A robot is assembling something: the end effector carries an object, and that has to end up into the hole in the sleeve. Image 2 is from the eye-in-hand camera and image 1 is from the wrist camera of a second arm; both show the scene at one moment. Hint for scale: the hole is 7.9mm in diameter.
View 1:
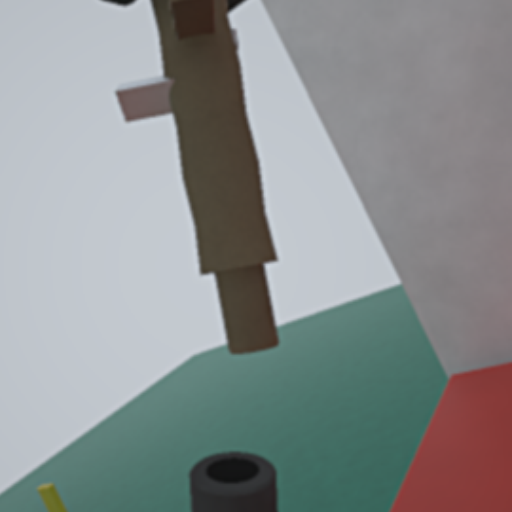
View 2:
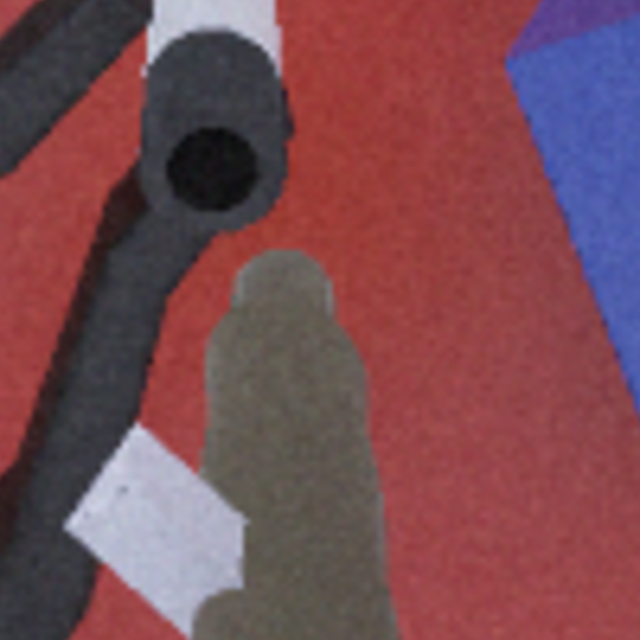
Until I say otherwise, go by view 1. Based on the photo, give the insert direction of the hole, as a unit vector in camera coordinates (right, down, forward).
[0.05, 0.99, 0.09]
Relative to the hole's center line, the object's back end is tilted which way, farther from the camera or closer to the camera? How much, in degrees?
farther, 6.7 degrees
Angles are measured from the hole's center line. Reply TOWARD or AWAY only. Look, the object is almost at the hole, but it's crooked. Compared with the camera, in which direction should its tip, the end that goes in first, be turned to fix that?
AWAY
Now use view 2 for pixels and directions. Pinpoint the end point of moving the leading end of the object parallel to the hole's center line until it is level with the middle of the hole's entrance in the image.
(274, 173)
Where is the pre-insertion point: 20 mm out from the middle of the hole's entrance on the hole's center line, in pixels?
(213, 319)
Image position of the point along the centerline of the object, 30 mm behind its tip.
(292, 527)
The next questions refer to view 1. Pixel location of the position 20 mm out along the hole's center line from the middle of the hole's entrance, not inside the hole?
(225, 333)
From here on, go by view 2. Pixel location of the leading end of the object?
(282, 296)
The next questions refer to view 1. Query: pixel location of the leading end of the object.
(254, 349)
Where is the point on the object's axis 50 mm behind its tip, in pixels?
(192, 22)
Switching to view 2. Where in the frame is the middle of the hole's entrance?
(212, 170)
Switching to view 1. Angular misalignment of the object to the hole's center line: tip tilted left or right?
right
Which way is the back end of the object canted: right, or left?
It's canted left.
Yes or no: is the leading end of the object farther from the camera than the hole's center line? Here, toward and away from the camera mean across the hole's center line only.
yes
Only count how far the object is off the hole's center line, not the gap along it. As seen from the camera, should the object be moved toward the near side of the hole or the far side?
near
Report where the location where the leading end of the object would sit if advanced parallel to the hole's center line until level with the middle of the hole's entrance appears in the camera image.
(259, 458)
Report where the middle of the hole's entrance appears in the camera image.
(232, 469)
